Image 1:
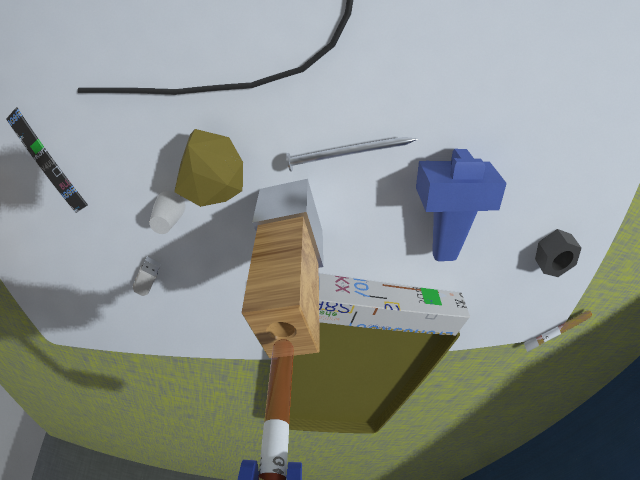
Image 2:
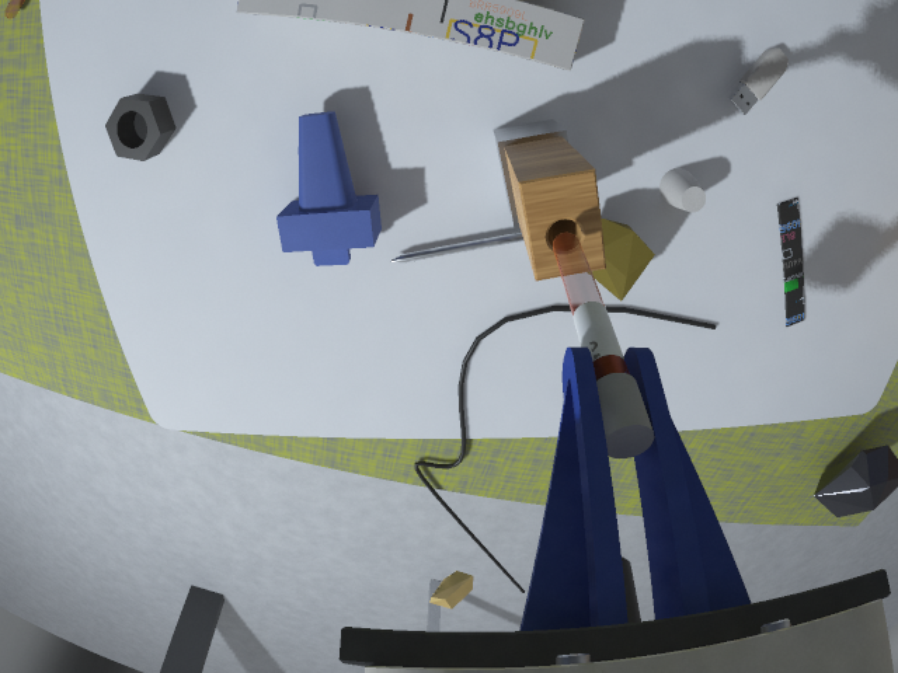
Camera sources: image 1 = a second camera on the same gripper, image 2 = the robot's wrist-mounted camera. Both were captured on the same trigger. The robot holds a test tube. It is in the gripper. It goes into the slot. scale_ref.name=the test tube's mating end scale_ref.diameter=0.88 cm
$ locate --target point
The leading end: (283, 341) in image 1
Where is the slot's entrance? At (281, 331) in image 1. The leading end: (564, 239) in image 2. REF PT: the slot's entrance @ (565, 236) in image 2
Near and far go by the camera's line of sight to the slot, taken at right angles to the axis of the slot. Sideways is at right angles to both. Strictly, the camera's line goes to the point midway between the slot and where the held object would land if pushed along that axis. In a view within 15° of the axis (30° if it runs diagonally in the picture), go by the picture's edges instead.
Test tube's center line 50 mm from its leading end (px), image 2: (598, 340)
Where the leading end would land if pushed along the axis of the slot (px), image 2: (561, 234)
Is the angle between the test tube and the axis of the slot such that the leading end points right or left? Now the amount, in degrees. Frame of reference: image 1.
Right, 1°
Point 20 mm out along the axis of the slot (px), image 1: (278, 371)
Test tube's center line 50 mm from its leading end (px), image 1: (274, 449)
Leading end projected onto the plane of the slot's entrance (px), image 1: (284, 332)
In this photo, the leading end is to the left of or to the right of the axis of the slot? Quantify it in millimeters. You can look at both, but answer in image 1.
Right, 1 mm
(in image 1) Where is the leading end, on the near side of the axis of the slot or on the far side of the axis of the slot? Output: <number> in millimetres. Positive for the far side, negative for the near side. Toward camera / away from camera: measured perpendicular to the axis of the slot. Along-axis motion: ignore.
1
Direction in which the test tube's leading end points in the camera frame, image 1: [0.00, -0.54, 0.84]
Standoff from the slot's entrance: 5 mm
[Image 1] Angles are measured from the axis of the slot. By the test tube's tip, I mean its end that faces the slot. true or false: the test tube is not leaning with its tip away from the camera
false
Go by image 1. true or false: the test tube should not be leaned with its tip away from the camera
true
